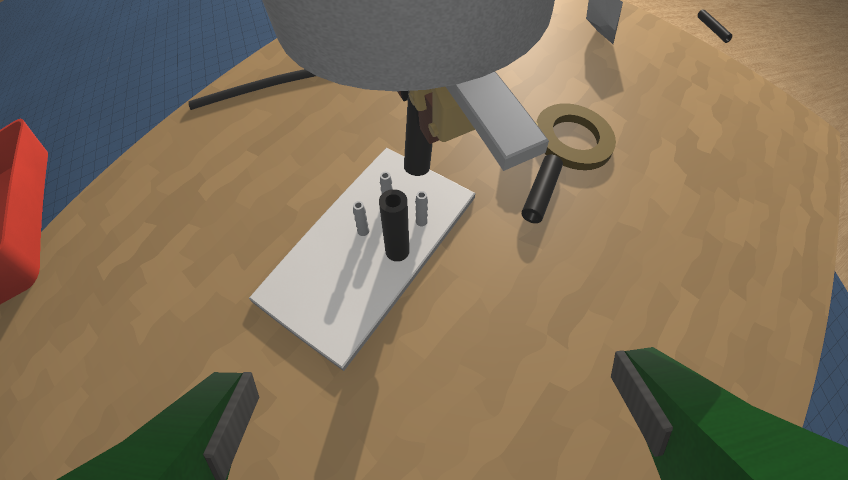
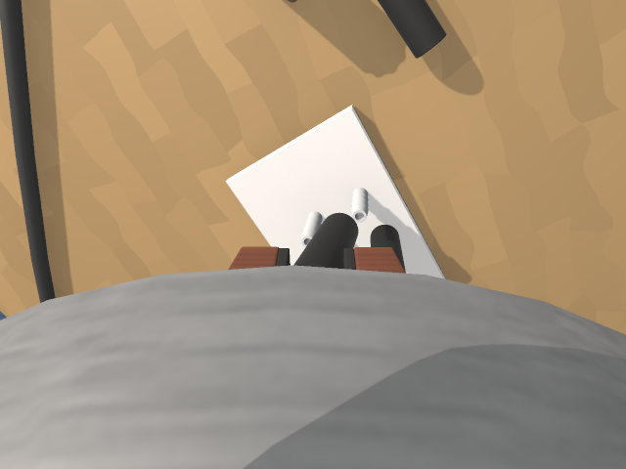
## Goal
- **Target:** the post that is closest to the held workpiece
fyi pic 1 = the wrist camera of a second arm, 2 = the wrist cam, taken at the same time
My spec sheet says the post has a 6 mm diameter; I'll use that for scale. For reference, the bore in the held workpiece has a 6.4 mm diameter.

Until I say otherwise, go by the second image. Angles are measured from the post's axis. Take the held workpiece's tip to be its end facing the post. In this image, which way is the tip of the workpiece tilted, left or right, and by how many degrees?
Right, 6 degrees
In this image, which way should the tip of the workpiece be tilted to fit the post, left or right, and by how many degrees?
Left, 6 degrees
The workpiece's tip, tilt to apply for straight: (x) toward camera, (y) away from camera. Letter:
x
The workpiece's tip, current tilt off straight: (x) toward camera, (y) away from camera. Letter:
y
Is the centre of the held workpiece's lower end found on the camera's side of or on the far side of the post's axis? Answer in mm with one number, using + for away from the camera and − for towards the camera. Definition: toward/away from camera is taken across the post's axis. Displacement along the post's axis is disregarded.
-0.1
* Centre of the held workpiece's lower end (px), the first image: [416, 167]
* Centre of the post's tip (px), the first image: [421, 194]
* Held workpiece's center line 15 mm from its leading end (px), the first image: [419, 140]
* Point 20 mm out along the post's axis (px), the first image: [421, 166]
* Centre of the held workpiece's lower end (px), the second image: [339, 230]
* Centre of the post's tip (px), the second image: [359, 216]
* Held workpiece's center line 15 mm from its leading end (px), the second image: [331, 246]
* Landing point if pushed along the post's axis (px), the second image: [342, 214]
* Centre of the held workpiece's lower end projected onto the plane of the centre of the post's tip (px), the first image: [416, 185]
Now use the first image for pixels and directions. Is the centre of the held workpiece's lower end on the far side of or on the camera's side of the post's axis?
Far side
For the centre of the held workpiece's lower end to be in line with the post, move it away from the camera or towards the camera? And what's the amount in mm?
5.5 mm towards
